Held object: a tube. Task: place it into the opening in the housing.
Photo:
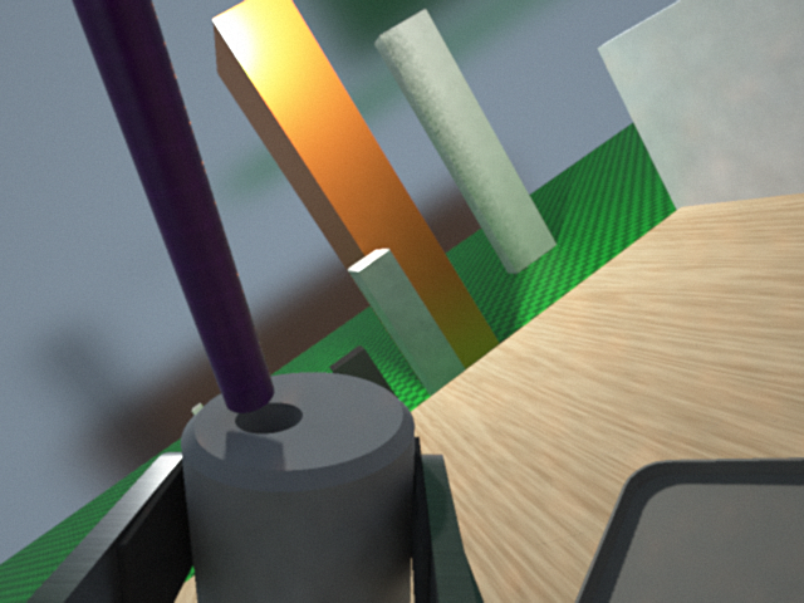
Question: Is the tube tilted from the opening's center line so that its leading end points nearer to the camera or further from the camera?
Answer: further
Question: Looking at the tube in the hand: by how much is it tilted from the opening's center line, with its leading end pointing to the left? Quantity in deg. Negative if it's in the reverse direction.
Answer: -12
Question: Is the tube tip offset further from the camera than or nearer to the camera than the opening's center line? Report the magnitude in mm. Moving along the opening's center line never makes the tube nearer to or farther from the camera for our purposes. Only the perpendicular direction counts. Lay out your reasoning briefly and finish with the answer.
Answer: Leading end at (250, 396), opening at (269, 417)
Gap along the axis ≈ 3.3 mm
Pushed straight in, it lands at (251, 411)
Its miss has a component of 7.7 px further from the camera
Scale that way ≈ 2.33 px/mm
Offset = 7.7 / 2.33 = 3.3 mm
So: 3.3 mm further
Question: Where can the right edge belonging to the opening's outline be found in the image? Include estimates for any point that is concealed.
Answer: (302, 413)
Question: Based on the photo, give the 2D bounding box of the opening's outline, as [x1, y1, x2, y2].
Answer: [235, 402, 302, 433]
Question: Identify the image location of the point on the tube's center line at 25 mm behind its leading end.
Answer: (212, 287)
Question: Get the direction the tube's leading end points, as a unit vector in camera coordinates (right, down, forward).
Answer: [0.13, 0.84, 0.52]
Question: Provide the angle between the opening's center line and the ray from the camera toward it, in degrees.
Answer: 63
